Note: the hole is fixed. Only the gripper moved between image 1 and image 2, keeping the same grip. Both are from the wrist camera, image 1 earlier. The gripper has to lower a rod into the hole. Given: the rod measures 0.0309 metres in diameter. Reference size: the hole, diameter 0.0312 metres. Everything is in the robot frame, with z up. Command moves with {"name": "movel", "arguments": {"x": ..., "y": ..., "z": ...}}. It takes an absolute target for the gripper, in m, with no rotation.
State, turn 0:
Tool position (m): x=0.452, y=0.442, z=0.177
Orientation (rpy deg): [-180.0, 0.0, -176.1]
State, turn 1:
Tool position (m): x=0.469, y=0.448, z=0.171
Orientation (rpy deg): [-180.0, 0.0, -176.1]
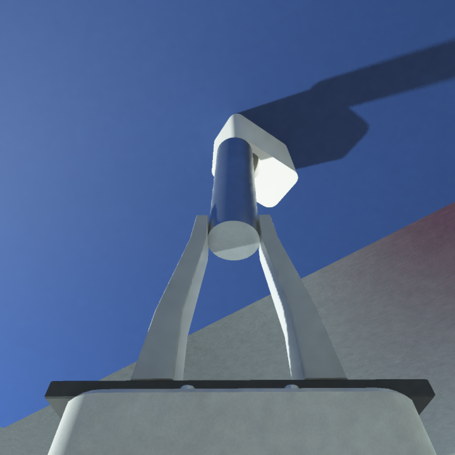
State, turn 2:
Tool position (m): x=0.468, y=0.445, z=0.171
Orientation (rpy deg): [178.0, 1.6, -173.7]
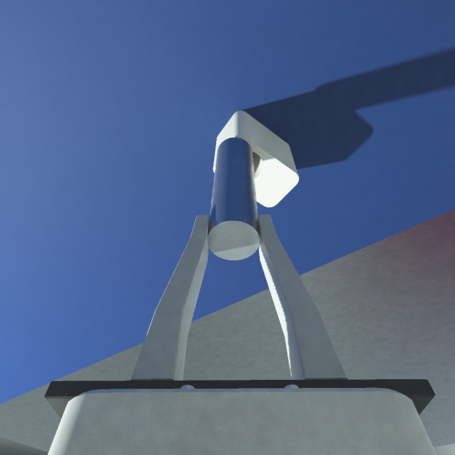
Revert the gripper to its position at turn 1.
{"name": "movel", "arguments": {"x": 0.469, "y": 0.448, "z": 0.171}}

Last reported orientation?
[178.0, 1.6, -173.7]
